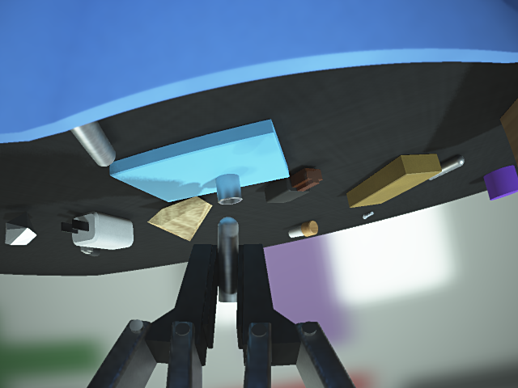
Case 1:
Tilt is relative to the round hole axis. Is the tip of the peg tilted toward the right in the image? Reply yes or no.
yes
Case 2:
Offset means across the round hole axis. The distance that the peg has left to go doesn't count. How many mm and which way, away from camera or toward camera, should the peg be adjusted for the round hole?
12.5 mm away from the camera.
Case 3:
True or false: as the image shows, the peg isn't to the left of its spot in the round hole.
False
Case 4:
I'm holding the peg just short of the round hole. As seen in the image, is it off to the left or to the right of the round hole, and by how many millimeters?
To the left, 1.8 mm
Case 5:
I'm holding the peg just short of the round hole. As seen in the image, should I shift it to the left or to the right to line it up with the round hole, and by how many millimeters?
To the right, 1.8 mm
